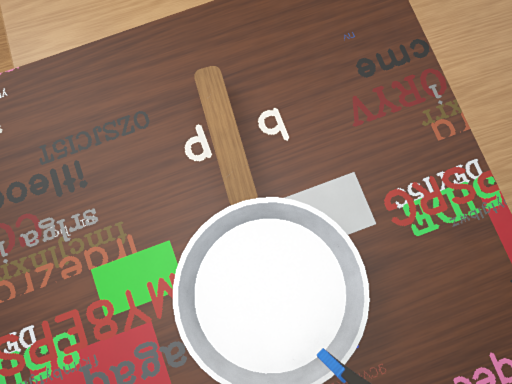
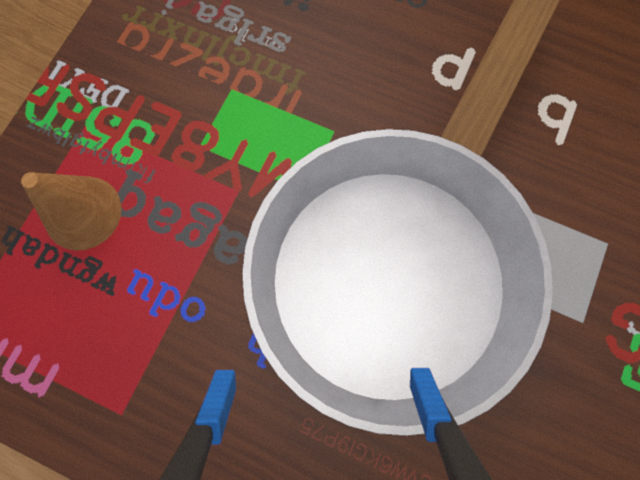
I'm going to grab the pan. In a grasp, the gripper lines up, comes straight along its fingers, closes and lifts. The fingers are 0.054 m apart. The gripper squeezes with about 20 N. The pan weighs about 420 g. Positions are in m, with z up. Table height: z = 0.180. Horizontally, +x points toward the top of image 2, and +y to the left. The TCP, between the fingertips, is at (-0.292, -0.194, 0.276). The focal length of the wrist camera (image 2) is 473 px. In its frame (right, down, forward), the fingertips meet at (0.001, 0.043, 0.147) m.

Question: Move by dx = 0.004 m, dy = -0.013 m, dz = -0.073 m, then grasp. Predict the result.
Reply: A finger hits the pan on the way in.

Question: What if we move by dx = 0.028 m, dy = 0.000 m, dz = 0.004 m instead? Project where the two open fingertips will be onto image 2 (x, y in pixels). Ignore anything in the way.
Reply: (237, 286) and (407, 284)

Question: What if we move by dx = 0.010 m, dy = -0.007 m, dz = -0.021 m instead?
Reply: (266, 349) and (416, 347)

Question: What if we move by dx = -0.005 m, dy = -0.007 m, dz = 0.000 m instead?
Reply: (257, 398) and (432, 395)

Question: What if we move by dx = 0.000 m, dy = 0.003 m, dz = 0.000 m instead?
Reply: (224, 379) and (398, 377)
